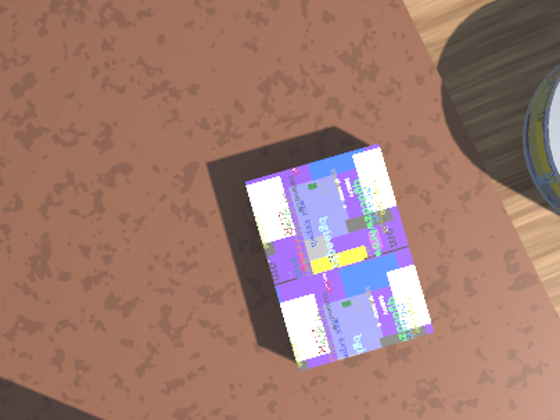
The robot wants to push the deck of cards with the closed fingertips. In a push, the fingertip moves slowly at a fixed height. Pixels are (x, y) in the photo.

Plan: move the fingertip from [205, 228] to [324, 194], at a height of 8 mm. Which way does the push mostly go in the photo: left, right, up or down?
right

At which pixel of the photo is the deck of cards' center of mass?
[338, 256]

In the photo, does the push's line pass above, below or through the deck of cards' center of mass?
Above it

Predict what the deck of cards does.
It slides, and turns clockwise by about 40° (seen from above).
